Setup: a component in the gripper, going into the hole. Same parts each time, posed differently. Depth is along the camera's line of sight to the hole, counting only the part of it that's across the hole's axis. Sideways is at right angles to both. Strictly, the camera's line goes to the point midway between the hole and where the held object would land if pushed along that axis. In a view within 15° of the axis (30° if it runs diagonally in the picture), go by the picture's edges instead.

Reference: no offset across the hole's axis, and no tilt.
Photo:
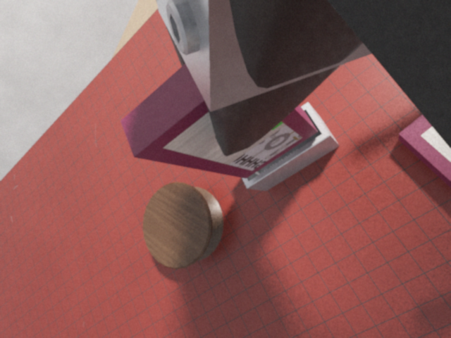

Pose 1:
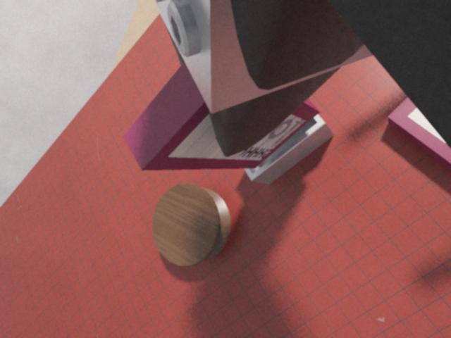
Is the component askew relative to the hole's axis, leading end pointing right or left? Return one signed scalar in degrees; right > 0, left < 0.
3
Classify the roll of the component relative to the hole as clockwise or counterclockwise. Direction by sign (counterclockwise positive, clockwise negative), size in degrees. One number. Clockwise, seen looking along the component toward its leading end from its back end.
0
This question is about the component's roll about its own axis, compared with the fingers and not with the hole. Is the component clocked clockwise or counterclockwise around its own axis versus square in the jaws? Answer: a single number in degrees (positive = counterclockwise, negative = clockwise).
5
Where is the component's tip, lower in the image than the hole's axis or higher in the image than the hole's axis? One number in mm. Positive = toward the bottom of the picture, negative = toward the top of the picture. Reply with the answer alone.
-0.2

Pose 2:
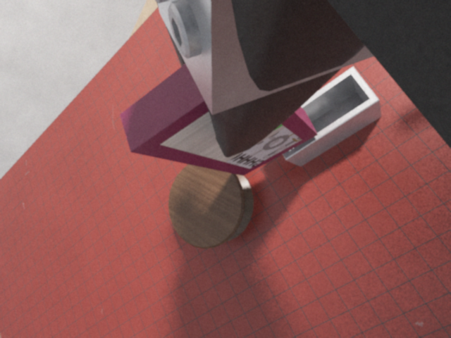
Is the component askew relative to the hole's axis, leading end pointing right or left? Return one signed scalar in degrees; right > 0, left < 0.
0
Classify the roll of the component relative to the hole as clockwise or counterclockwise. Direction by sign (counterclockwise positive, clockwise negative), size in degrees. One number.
-4
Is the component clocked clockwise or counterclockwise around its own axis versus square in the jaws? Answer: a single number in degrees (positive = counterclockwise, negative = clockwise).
-4
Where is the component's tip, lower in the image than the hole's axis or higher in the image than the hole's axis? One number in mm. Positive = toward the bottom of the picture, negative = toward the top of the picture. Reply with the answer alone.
11.4

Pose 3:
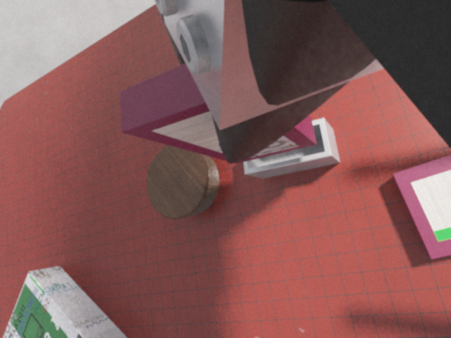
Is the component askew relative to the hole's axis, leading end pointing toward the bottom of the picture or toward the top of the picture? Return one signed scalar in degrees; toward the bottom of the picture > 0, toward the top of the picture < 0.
0
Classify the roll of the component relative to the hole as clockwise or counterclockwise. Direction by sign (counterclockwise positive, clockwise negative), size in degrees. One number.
0
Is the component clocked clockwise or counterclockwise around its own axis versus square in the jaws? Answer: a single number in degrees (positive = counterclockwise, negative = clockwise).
-20
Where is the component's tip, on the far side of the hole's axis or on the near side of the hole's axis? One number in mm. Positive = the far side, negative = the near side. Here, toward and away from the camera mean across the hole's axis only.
-0.4

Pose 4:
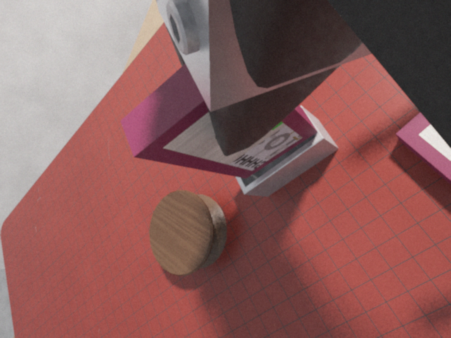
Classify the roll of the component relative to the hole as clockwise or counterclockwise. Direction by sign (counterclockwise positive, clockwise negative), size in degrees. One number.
-2
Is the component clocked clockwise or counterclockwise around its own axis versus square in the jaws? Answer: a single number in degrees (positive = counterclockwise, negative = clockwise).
0
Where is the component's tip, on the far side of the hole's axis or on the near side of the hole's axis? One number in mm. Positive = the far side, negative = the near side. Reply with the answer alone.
-0.9

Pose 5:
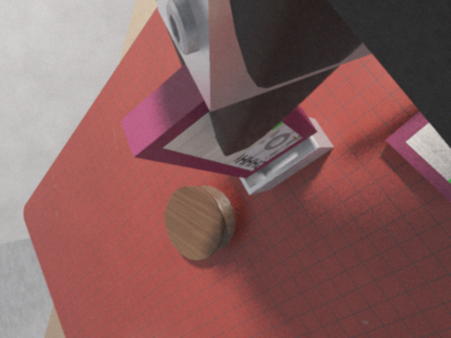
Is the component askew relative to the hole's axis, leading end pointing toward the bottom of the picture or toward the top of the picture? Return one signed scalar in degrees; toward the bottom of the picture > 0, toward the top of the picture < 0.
10
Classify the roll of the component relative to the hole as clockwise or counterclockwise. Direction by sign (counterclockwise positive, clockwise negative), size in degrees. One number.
0
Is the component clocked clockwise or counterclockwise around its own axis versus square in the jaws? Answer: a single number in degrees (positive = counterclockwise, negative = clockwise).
0
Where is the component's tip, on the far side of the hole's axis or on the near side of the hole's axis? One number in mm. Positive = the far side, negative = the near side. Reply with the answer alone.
-7.0

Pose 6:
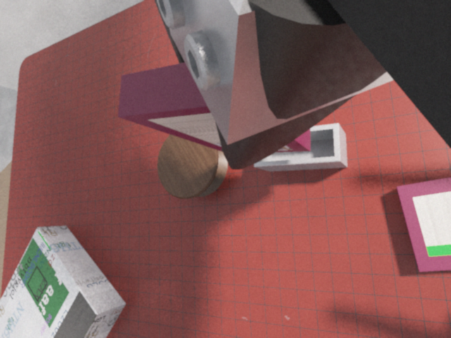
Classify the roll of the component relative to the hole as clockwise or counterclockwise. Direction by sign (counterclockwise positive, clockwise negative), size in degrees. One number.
-2
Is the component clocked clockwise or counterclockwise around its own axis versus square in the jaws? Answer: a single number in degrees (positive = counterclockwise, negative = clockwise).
-31
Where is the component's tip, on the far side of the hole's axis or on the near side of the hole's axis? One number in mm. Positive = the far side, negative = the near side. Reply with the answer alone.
4.1

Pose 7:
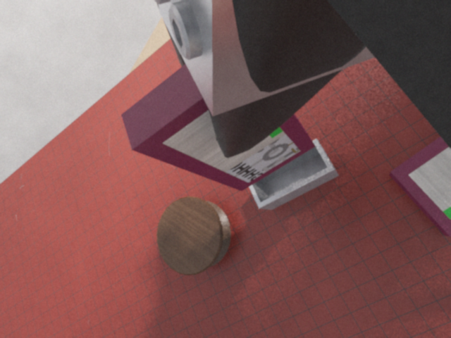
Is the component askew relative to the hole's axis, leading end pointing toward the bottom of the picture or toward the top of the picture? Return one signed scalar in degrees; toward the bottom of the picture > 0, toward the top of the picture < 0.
3
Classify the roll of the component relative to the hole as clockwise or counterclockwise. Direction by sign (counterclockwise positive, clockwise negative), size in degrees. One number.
3
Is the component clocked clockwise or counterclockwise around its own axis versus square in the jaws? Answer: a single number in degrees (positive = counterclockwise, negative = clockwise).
0
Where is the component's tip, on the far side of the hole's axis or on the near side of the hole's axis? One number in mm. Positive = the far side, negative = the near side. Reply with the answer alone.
1.6
